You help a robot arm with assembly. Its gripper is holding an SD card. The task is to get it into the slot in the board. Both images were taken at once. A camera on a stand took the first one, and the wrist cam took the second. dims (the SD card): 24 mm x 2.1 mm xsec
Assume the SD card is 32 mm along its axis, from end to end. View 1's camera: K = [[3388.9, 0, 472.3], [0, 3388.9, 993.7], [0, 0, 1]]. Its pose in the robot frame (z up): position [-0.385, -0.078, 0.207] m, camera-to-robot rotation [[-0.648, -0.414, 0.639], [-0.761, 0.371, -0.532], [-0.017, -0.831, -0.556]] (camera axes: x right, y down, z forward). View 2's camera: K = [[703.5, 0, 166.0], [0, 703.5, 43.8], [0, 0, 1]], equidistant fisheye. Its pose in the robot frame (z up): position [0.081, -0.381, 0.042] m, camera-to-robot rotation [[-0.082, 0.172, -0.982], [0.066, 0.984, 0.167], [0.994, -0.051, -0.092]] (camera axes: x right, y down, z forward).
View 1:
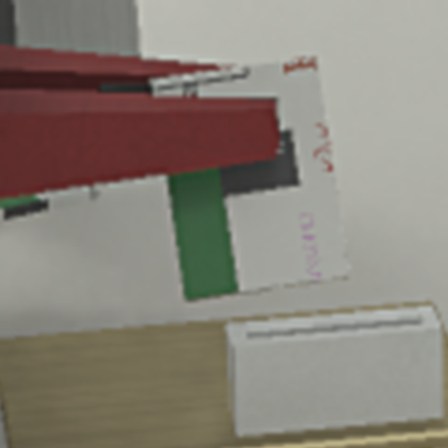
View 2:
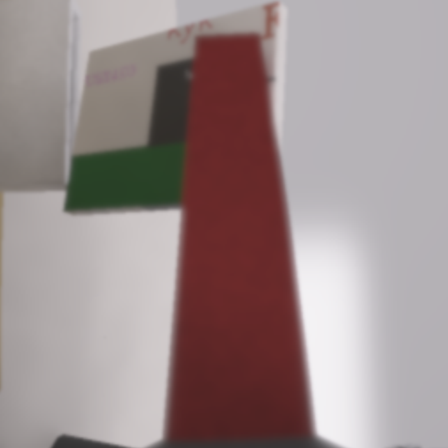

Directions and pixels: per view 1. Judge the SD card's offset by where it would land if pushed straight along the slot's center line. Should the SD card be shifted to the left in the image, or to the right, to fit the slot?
It should be shifted to the right.
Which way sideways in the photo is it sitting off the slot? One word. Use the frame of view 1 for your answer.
left
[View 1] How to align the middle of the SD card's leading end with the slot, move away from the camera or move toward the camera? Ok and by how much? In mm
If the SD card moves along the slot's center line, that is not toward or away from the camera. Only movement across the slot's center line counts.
Toward, 7 mm
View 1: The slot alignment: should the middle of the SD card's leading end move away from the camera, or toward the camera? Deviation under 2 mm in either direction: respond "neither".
Toward
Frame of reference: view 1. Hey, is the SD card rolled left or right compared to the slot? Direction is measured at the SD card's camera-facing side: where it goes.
Left
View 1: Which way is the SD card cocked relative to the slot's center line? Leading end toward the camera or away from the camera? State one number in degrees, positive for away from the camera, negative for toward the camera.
-33
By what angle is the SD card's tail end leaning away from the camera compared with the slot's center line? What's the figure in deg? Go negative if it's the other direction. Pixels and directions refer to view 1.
+33
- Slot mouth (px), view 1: (333, 325)
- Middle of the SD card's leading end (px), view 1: (267, 289)
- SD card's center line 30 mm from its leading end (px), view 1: (236, 83)
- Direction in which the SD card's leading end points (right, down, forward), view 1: [0.15, 0.99, 0.02]
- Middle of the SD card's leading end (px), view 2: (80, 131)
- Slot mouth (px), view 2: (73, 91)
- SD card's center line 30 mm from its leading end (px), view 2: (264, 98)
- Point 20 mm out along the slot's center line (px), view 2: (202, 85)
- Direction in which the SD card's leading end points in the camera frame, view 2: [-0.78, 0.20, 0.60]
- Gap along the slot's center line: 3 mm
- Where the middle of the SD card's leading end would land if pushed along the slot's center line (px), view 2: (59, 131)
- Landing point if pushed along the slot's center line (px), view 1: (268, 309)
